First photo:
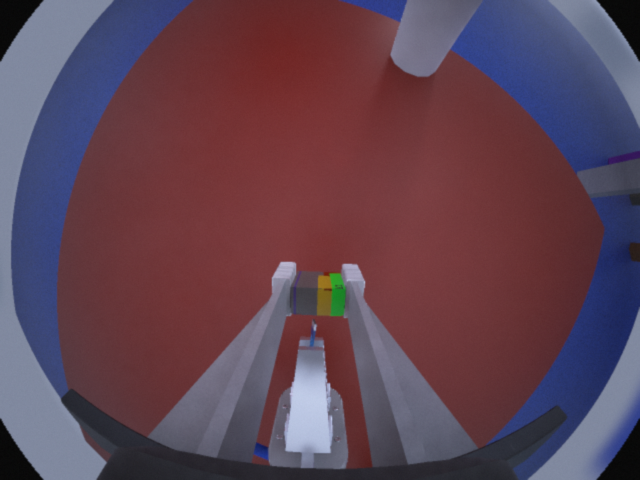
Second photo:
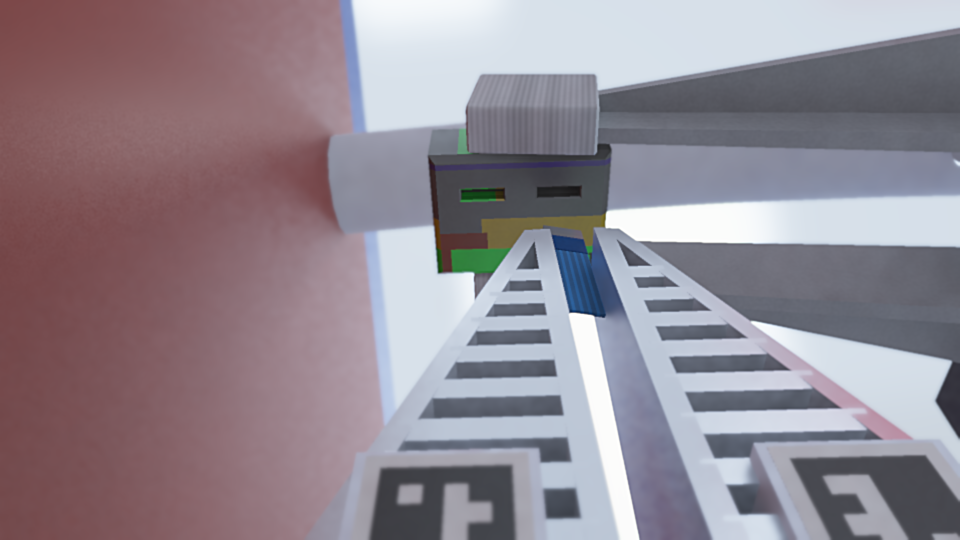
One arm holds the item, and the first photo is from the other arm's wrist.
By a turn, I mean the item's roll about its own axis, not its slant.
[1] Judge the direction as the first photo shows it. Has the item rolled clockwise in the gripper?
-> no

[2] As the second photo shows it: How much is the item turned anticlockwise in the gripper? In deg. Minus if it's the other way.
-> -11

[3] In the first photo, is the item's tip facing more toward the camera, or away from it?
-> toward

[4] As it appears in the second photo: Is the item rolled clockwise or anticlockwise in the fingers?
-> clockwise
